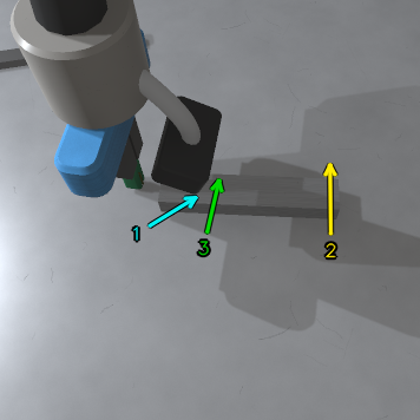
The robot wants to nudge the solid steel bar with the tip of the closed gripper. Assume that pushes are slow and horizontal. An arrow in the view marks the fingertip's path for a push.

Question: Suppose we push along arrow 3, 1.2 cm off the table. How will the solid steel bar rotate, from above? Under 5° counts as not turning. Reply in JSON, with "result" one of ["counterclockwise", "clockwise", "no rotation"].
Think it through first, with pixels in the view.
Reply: The push goes from [207, 232] to [219, 180].
In the view, it goes mostly up.
The center of mass is at [249, 195].
The push's line passes left of the center of mass.
Pushing up, left of the center of mass, turns it clockwise.
Answer: {"result": "clockwise"}
